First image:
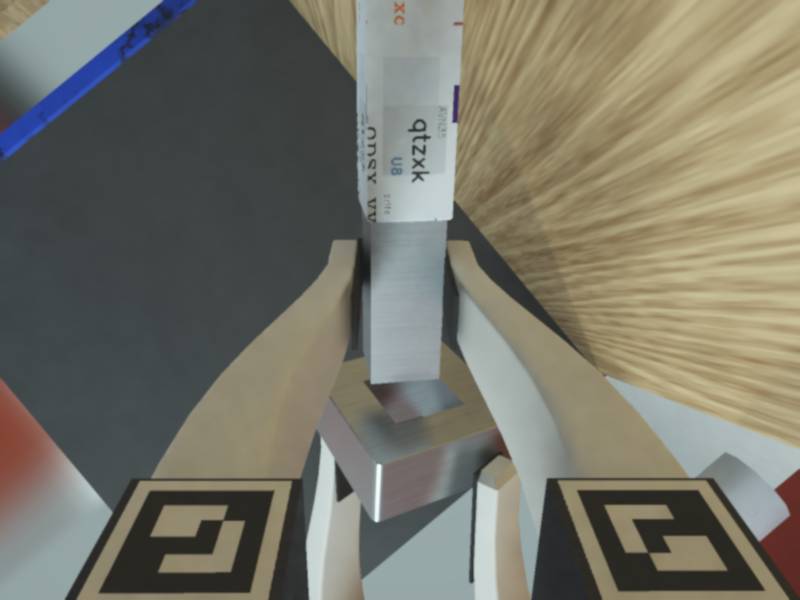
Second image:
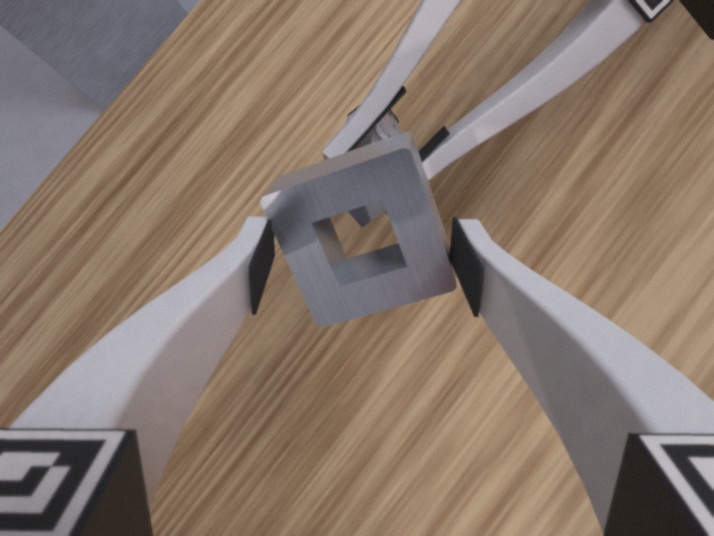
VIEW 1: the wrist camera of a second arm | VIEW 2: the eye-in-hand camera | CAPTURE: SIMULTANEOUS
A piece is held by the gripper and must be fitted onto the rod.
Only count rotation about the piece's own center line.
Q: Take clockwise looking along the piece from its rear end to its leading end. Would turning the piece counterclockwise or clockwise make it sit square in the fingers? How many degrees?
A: 21.9° clockwise
